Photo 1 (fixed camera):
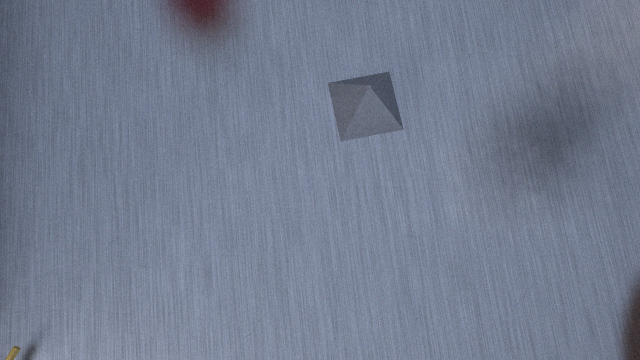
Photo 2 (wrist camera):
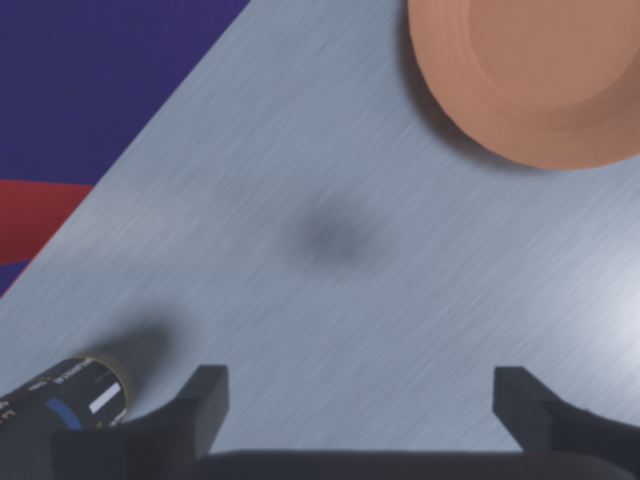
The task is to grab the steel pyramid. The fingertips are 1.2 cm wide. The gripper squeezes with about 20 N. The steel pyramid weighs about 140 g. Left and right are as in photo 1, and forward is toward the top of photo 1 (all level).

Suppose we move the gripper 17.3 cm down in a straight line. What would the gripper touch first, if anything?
The table
